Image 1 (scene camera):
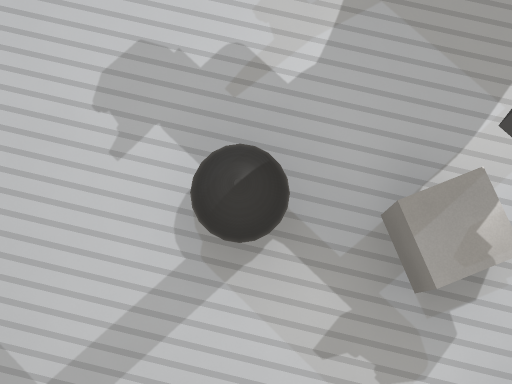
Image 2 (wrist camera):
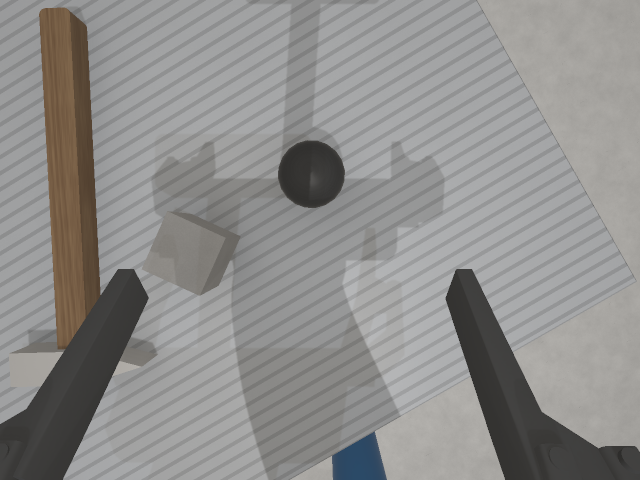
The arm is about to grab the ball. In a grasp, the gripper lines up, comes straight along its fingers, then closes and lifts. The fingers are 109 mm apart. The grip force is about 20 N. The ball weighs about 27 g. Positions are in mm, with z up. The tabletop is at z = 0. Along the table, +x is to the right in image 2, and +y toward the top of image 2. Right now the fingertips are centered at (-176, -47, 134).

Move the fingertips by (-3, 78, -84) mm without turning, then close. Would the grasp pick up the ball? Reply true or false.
false

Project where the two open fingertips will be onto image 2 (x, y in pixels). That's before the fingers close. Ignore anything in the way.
(207, 128) and (394, 128)

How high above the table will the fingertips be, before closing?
49 mm

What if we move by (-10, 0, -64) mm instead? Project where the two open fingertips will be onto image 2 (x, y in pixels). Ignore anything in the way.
(184, 265) and (388, 265)

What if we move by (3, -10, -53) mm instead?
(201, 286) and (417, 287)
